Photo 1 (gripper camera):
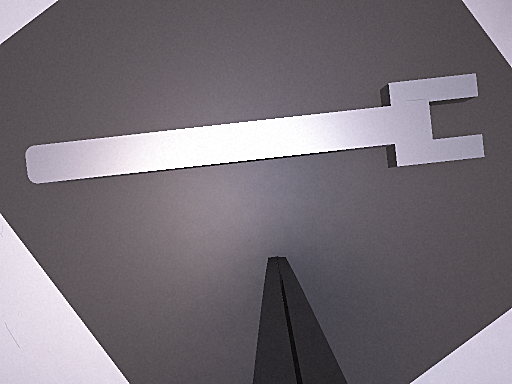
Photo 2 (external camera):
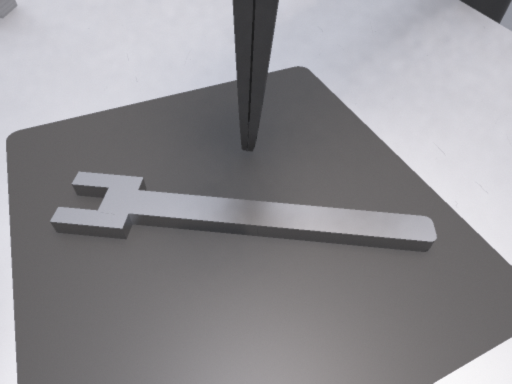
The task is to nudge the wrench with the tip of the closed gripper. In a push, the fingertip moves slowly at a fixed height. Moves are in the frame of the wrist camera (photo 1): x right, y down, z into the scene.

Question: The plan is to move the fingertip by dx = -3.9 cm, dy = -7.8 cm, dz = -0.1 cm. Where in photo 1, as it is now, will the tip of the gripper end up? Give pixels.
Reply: (202, 114)

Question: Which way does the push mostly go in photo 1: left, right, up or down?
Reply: up

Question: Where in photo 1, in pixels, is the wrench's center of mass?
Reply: (273, 139)

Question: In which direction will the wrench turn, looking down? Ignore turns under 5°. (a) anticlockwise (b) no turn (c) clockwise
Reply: c
